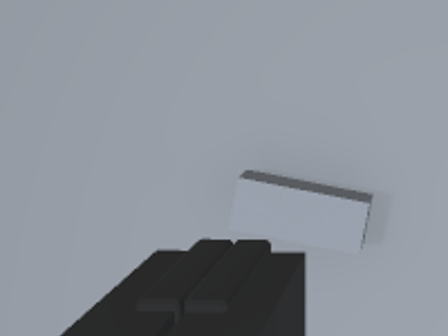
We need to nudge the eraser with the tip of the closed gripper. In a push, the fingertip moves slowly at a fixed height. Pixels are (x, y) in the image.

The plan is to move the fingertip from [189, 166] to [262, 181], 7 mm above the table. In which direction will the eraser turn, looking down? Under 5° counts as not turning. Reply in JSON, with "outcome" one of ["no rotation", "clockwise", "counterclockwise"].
{"outcome": "clockwise"}
